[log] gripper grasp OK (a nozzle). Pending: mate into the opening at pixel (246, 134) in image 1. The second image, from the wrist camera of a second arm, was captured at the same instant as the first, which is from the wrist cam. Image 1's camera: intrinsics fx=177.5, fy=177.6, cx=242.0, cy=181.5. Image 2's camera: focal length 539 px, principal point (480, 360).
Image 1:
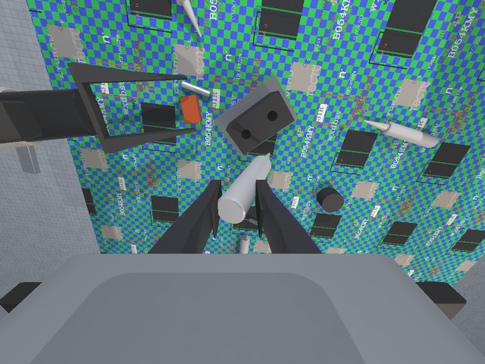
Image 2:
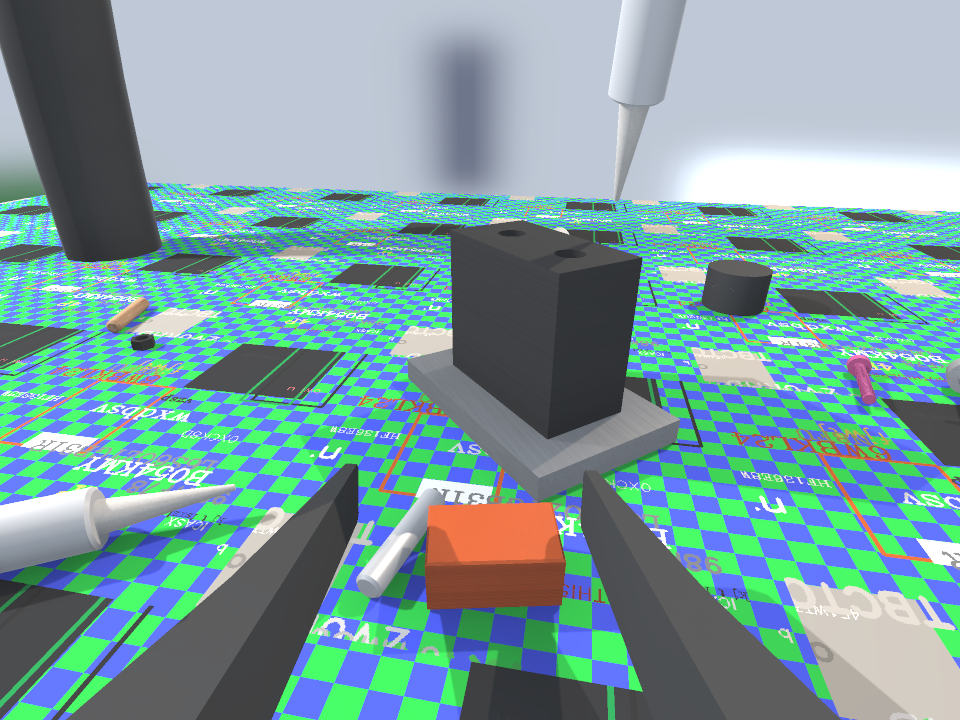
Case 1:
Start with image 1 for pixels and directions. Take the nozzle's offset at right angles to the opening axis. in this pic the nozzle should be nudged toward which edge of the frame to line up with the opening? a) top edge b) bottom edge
a
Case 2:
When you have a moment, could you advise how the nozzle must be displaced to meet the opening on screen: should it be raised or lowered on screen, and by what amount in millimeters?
Raised, 18.2 mm
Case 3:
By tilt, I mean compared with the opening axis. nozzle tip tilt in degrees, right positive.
19
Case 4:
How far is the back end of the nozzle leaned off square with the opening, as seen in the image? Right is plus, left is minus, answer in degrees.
-19°
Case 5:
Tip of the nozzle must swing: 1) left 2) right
1
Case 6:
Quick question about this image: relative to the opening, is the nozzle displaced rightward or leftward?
It's displaced rightward.
